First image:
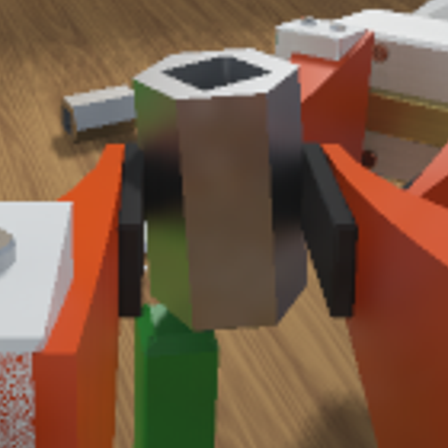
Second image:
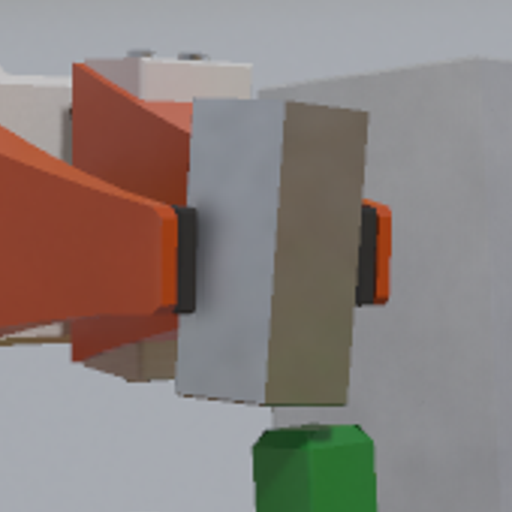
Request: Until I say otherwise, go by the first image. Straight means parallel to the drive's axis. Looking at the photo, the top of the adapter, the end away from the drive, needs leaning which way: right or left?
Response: right
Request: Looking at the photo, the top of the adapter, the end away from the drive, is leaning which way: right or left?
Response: left
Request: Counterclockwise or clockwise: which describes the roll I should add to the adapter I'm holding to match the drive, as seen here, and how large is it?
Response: Clockwise, 22°.
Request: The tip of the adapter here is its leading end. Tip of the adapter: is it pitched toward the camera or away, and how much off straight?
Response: Toward, 5°
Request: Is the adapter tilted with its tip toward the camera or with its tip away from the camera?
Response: It's tilted 5° with its tip toward the camera.
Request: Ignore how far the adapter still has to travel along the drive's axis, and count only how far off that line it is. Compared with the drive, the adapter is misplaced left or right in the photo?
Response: Right
